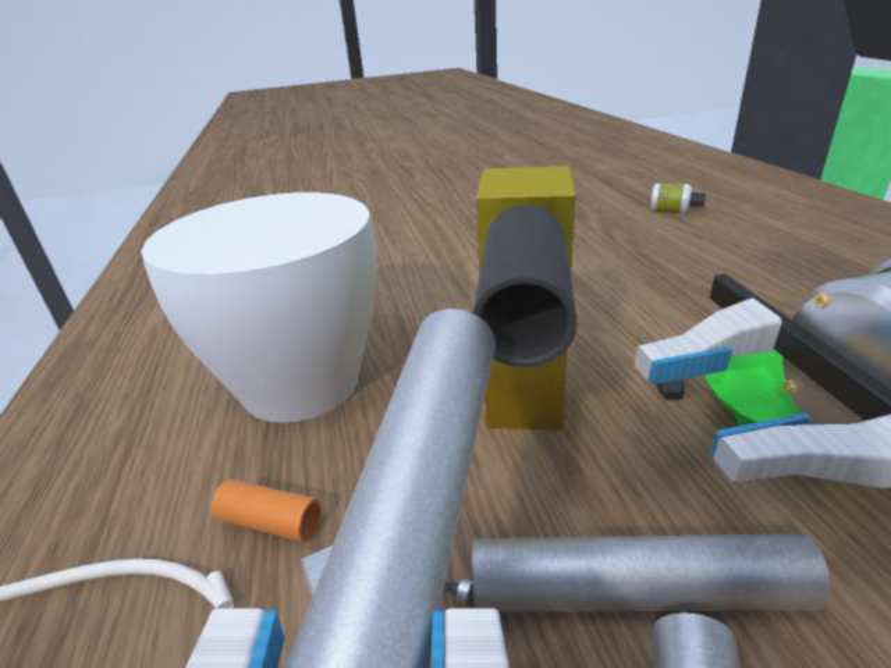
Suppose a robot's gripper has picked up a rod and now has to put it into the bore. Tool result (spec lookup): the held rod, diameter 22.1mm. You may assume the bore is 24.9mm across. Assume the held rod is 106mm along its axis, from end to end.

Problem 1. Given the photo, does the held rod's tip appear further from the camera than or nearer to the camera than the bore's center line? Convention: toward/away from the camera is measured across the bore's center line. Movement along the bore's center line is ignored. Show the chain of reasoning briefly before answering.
Tip at (456, 340), bore at (523, 324)
Gap along the axis ≈ 6.1 mm
Pushed straight in, it lands at (458, 329)
Its miss has a component of 12.0 px further from the camera
Scale that way ≈ 2.96 px/mm
Offset = 12.0 / 2.96 = 4.1 mm
=> Further

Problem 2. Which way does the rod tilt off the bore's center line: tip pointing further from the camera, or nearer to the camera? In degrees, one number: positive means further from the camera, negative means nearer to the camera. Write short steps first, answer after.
If it were straight, the rod would be seen about 33° from end-on
It's seen about 41° from end-on
Its back end leans 41 - 33 = 8° further from the camera, so its tip points nearer to the camera
=> -8

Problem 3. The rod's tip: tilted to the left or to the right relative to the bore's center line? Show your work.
Tip at (456, 340)
50 mm back along its center line: (411, 488)
If it were straight, that would be at (429, 472)
The difference has a component of 17.7 px to the left
At about 4.77 px/mm, that's 17.7 / 4.77 = 3.7 mm
Its back end leans asin(3.7 / 50) = 4° that way, so its tip points to the right
=> Right
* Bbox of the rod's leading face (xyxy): [418, 309, 495, 370]
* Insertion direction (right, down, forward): [0.13, -0.53, 0.84]
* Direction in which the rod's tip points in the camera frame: [0.21, -0.62, 0.76]
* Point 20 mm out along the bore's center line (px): (523, 365)
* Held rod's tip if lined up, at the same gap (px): (523, 336)
